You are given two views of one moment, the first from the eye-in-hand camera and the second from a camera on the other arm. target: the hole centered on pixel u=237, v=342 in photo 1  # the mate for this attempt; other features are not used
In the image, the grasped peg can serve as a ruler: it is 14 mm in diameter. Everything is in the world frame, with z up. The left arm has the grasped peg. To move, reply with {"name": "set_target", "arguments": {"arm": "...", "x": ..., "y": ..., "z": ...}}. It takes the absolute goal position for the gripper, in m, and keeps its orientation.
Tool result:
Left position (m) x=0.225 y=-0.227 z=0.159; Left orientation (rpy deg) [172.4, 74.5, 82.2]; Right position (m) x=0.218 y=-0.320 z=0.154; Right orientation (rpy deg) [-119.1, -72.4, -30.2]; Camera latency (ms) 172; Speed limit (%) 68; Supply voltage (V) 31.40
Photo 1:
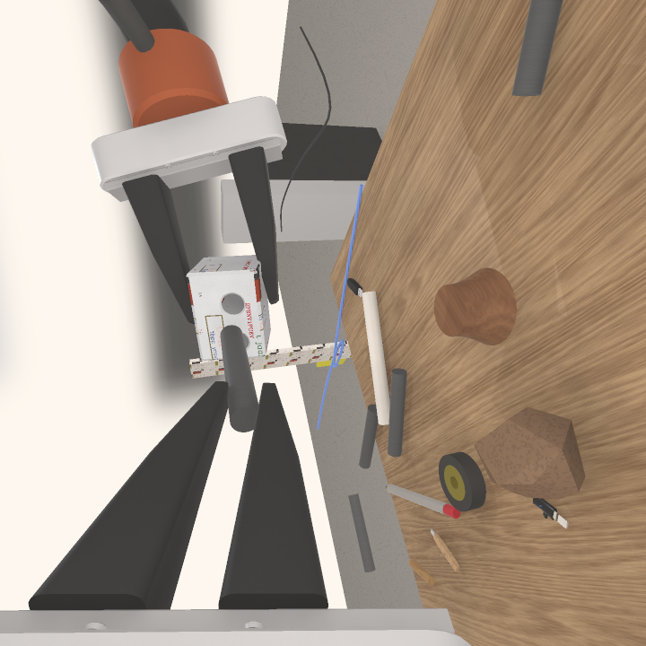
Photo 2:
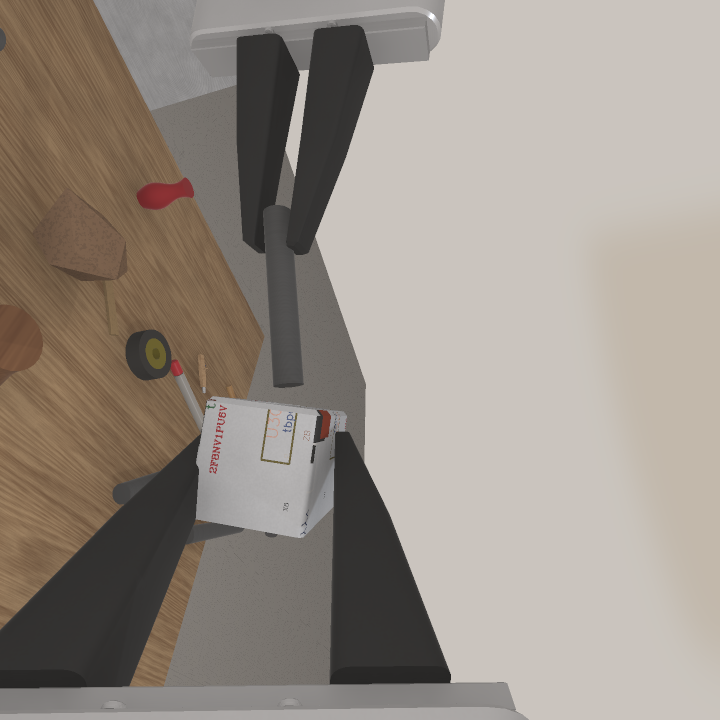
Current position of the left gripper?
x=0.225 y=-0.227 z=0.159
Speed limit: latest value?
68%
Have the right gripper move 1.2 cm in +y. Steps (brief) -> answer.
Now at x=0.218 y=-0.320 z=0.154
Move by x=0.000 y=0.012 z=0.000
x: 0.218 + 0.000 = 0.218
y: -0.320 + 0.012 = -0.308
z: 0.154 + 0.000 = 0.154
Final answer: {"name": "set_target", "arguments": {"arm": "right", "x": 0.218, "y": -0.308, "z": 0.154}}
